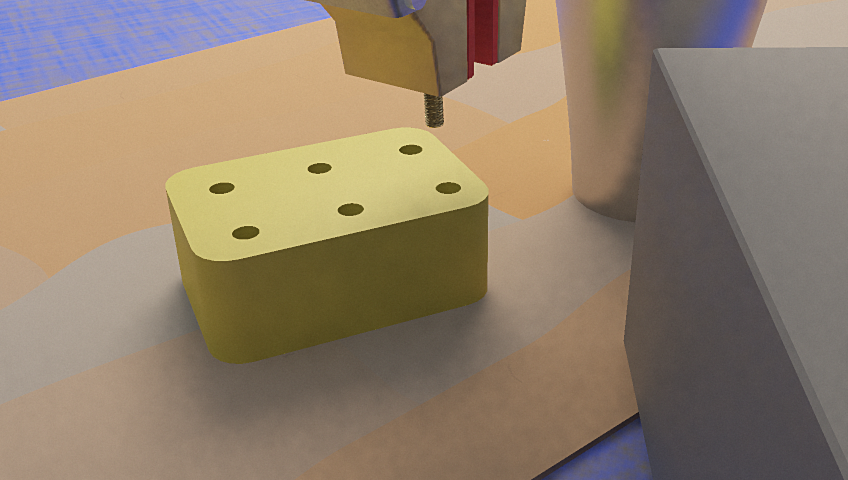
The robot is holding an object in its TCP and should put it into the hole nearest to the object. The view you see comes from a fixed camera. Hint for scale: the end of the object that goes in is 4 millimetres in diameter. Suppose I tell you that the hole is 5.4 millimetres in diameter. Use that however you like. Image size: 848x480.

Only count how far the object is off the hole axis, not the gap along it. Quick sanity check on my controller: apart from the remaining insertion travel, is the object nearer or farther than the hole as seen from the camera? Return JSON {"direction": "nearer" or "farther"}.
{"direction": "farther"}

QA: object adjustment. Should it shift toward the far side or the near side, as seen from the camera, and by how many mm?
Near side, 5 mm

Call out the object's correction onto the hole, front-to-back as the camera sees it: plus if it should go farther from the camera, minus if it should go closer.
-5 mm

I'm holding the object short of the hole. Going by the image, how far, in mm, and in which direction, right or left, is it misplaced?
3 mm, left

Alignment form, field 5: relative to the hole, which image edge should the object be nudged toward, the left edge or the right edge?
Right edge

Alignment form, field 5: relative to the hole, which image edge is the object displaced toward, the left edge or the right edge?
Left edge
